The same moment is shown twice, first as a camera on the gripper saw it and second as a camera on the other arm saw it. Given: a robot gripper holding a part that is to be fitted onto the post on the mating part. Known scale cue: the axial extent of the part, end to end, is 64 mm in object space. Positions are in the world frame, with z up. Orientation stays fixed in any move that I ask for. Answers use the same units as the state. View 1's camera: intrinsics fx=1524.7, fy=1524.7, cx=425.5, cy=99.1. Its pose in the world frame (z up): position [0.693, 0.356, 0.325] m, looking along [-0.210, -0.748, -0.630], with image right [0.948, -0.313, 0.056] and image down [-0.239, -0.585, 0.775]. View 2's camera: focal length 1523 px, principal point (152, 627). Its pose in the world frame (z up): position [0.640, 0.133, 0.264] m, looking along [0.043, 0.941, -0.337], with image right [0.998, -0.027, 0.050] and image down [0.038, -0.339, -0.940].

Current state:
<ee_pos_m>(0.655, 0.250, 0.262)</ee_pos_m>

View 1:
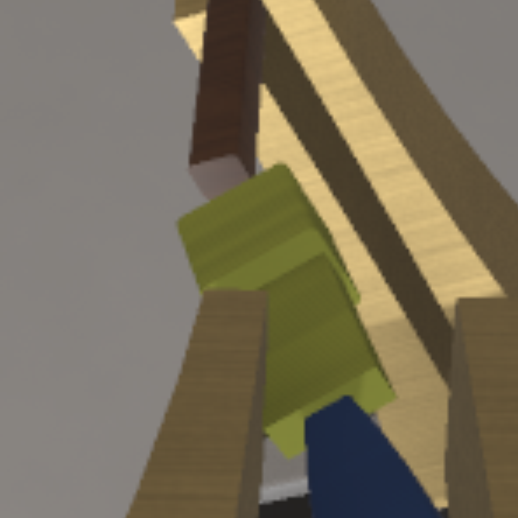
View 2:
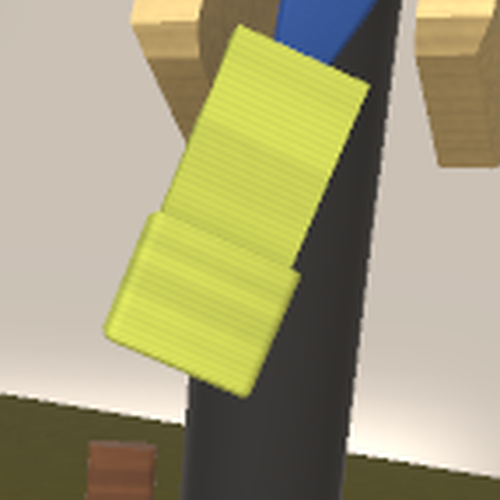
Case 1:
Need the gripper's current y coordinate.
0.250 m
